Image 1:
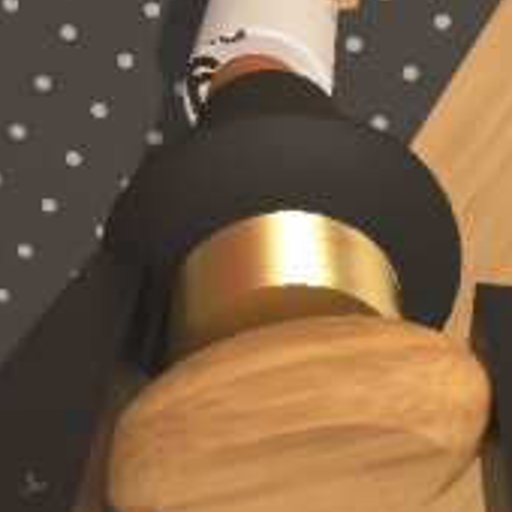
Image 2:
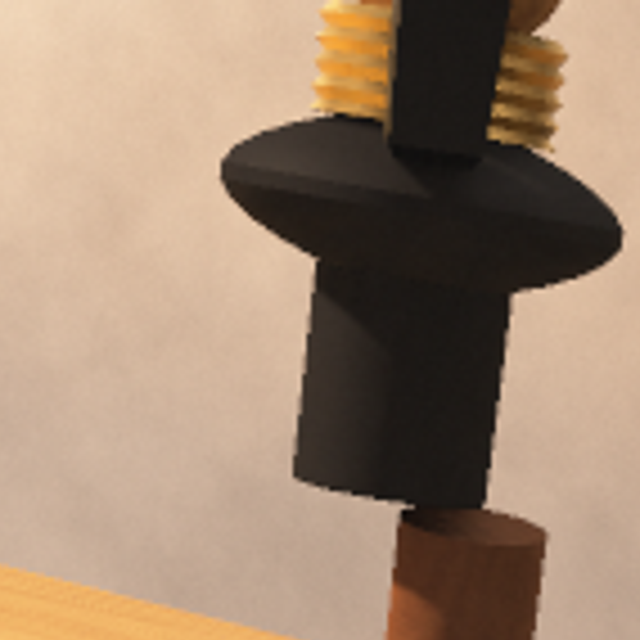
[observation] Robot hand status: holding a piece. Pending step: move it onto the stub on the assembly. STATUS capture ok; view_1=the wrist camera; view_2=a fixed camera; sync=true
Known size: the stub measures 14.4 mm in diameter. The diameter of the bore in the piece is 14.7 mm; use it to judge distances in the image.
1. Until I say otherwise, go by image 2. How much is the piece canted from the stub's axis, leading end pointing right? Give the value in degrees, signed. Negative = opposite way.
-1

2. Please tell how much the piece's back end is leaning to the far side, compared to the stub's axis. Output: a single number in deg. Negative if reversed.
+8

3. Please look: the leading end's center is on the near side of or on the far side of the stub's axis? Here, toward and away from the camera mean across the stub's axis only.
Far side

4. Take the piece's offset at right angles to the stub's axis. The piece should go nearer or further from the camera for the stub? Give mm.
Nearer, 2 mm.

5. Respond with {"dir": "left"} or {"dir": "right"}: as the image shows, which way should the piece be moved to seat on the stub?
{"dir": "right"}

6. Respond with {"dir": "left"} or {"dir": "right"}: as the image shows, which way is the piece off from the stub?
{"dir": "left"}
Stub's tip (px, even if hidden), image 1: (240, 184)
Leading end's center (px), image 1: (267, 135)
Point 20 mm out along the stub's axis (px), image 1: (223, 280)
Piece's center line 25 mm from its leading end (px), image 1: (280, 261)
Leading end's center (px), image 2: (388, 492)
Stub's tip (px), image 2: (473, 524)
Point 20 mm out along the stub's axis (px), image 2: (498, 311)
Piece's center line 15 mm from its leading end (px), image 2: (408, 331)
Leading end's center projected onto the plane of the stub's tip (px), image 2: (387, 506)
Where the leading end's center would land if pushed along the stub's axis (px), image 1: (268, 129)

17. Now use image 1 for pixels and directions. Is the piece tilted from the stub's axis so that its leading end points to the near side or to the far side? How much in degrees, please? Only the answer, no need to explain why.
1° to the near side

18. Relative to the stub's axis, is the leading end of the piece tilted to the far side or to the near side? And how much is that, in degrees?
1° to the near side
